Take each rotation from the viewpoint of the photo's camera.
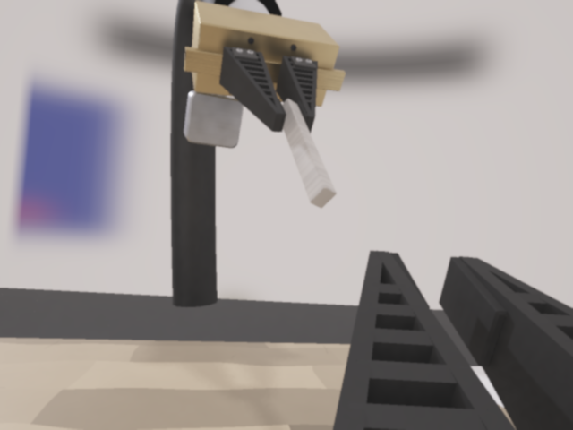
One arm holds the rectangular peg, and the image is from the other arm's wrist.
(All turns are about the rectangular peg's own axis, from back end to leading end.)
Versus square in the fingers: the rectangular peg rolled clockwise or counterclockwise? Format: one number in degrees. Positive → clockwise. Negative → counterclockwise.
+25.5
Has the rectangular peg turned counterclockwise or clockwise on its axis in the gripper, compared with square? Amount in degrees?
25.5° clockwise
